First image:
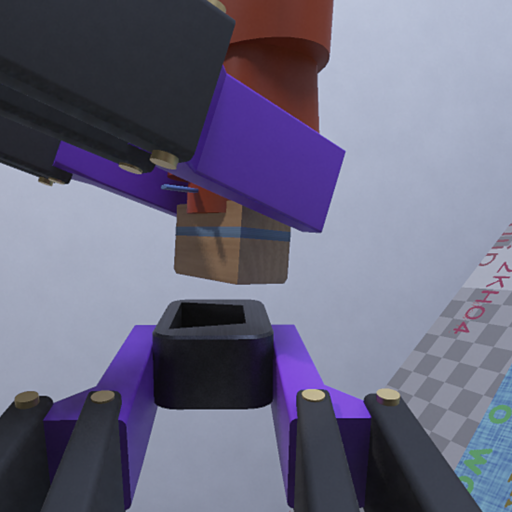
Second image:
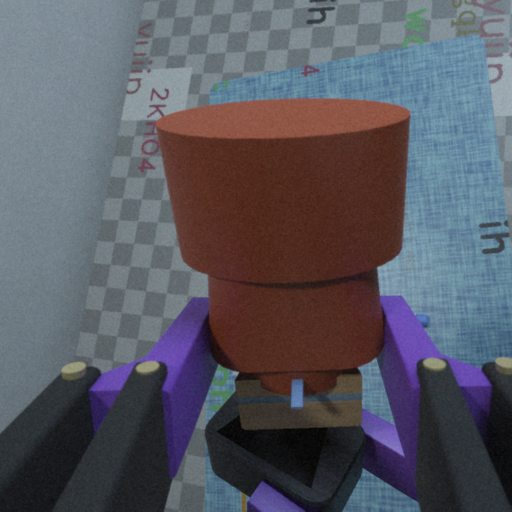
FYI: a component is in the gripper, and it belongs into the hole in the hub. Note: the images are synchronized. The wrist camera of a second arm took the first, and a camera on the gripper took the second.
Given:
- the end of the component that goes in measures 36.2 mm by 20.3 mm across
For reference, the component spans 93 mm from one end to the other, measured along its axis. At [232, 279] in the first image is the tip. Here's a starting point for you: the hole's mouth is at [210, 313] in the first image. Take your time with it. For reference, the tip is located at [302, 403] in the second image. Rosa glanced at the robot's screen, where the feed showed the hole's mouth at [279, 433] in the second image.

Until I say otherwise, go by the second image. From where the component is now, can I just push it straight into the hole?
Not yet. Swing the component's back end 6° closer to the camera, pivoting on its tip. Roll it 32° clockwise, as seen from its back end. Move the component 8 mm left and 3 mm closer to the camera. Then slide it straight in.
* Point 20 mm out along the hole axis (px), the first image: [209, 247]
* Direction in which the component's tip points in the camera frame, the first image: [-0.06, 1.00, 0.06]
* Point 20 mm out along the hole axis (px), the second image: [277, 394]
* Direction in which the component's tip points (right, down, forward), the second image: [0.03, 0.88, 0.48]
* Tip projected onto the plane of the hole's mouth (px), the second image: [302, 424]
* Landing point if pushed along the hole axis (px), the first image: [232, 317]
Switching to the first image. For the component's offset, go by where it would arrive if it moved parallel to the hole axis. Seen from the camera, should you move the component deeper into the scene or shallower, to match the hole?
Deeper
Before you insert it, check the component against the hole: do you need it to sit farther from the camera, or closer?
Farther
